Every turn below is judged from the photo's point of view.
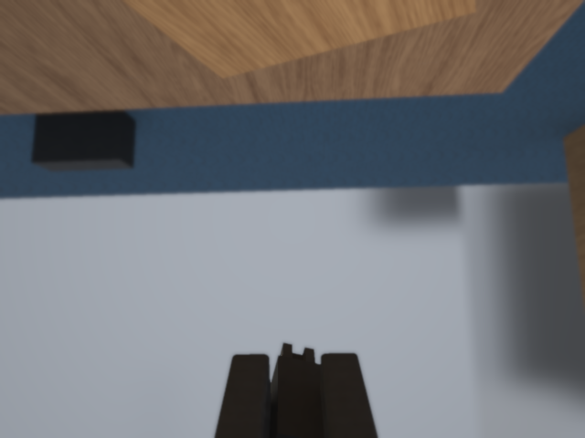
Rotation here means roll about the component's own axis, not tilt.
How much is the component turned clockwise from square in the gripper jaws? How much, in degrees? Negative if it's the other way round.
+14

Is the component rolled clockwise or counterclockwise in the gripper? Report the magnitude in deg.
Clockwise, 14°
